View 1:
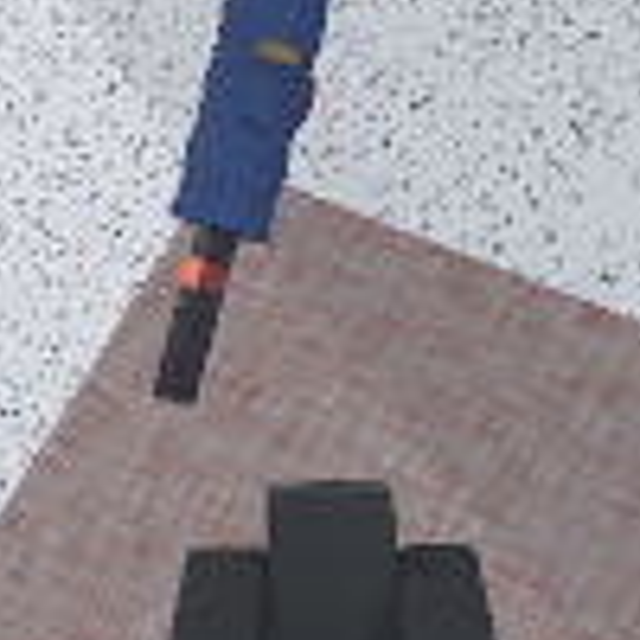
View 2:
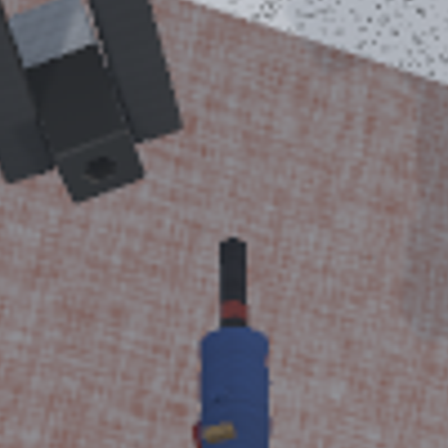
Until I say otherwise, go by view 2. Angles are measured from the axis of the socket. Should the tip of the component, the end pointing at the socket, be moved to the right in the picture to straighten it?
No
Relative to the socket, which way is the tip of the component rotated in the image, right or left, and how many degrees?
Right, 17 degrees
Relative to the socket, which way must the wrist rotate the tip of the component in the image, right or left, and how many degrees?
Left, 17 degrees
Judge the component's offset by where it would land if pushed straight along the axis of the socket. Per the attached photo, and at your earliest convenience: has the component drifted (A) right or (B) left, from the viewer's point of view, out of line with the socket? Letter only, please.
A
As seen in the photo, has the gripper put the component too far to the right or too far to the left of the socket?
It has put it too far to the right.
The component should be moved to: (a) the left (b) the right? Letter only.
a
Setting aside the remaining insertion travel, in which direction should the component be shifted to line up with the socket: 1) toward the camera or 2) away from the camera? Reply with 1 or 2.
1
